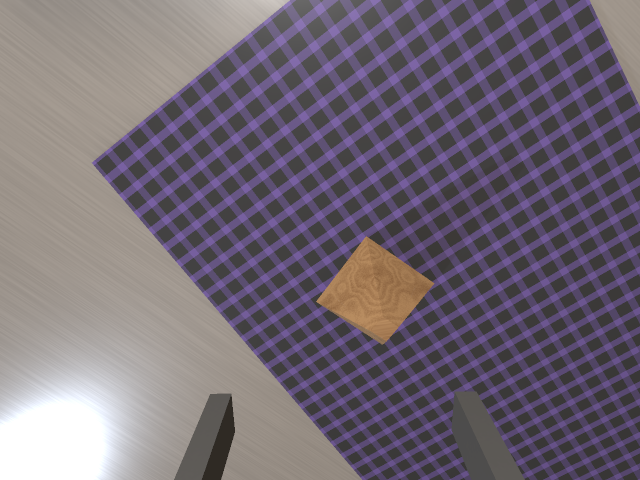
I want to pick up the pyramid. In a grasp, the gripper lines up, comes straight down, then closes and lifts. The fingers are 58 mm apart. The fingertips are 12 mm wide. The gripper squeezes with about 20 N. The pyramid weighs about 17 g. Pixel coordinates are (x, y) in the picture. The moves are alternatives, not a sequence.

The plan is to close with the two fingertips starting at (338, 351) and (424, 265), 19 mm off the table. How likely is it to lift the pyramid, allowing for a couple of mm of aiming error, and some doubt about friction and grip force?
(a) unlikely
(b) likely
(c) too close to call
b

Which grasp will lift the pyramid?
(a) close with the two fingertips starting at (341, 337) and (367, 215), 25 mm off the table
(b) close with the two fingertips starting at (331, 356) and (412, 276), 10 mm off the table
(b)

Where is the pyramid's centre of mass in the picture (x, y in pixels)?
(377, 302)
